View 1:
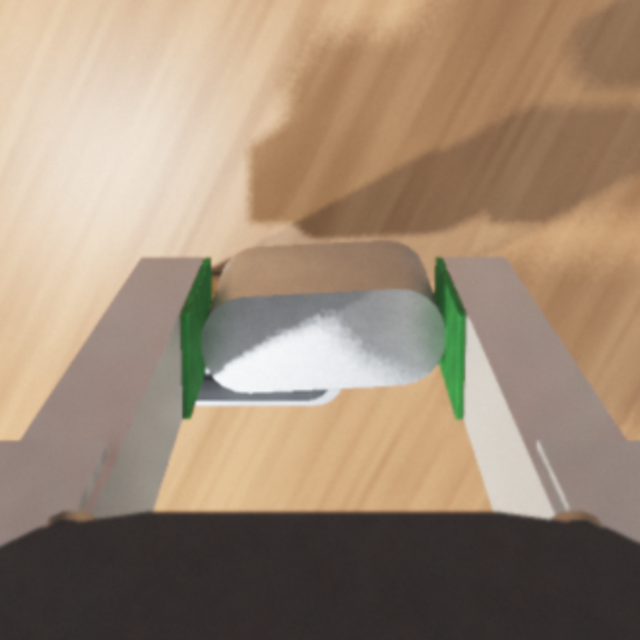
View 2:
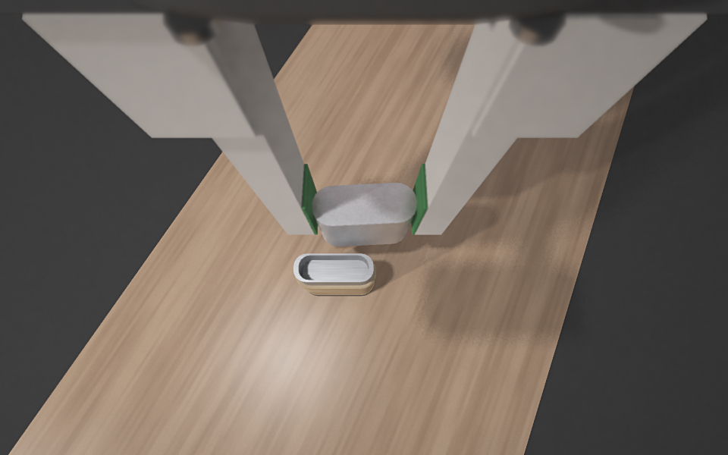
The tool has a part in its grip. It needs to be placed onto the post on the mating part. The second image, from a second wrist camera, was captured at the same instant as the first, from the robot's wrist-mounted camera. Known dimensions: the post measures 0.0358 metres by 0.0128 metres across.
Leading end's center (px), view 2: (364, 228)
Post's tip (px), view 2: (333, 267)
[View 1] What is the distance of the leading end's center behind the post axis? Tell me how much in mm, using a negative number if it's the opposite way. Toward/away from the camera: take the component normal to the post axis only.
-19.6
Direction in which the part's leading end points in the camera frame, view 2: [0.00, 0.30, 0.96]
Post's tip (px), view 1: (251, 374)
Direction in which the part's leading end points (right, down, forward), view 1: [0.00, -0.18, 0.98]
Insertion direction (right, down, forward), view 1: [0.00, -0.18, 0.98]
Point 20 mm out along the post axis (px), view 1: (243, 419)
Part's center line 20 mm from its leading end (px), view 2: (364, 213)
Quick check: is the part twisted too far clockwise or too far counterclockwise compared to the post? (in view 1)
counterclockwise
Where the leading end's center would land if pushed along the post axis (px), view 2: (364, 228)
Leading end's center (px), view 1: (323, 284)
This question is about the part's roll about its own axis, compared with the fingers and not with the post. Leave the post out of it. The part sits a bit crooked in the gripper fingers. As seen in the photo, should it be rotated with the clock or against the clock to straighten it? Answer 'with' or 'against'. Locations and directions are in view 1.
with
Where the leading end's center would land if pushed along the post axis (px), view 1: (323, 283)
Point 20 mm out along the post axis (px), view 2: (328, 257)
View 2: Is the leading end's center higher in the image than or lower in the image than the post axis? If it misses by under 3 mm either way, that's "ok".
Higher
